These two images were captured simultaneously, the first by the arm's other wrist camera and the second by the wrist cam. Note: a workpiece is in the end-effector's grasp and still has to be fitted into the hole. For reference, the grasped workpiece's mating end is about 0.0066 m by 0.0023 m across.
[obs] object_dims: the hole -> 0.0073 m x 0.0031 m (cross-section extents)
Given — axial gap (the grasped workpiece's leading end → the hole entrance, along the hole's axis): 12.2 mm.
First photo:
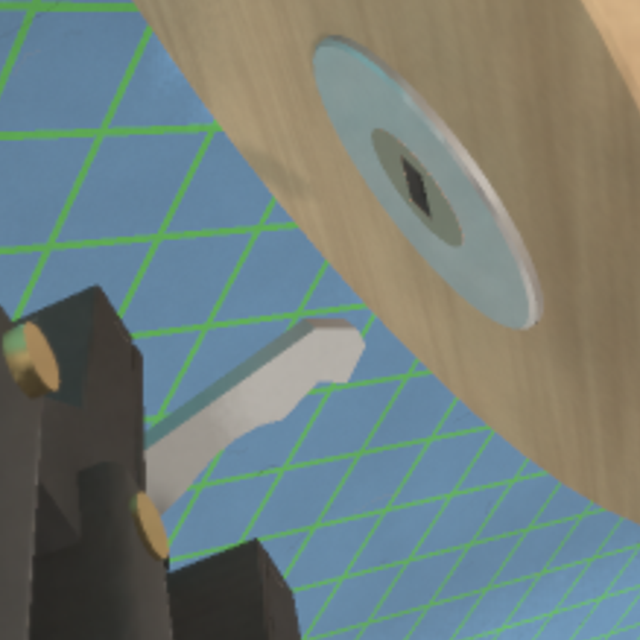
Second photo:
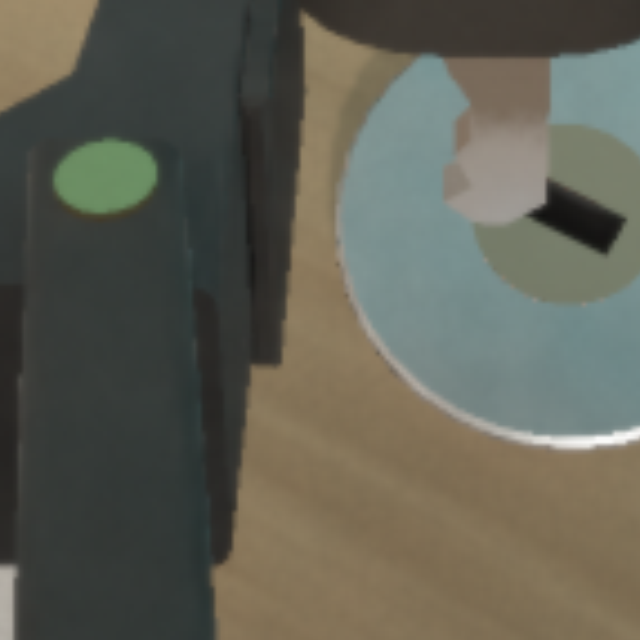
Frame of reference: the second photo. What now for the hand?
Turn the workpiece 28° clockwise, as seen from its back end. Move the workpiece 4.8 mm right and 5.2 mm to the far side. Then guide it straight in.
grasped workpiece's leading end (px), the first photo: (355, 331)
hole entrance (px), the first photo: (416, 187)
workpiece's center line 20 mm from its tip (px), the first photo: (163, 469)
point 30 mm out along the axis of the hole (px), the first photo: (136, 386)
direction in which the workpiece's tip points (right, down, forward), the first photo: [0.82, -0.56, 0.13]
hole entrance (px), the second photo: (567, 212)
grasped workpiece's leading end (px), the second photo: (491, 205)
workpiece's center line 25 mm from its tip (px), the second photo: (491, 10)
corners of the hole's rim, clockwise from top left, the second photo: (528, 168), (627, 218), (606, 257), (506, 206)
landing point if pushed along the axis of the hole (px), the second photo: (491, 286)
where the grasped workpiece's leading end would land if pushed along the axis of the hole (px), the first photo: (468, 250)
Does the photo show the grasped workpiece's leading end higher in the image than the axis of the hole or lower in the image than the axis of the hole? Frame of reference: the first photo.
lower
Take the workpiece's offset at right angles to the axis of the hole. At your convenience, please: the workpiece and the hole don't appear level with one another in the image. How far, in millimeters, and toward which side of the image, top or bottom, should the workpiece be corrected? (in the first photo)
Toward the top, 6.9 mm
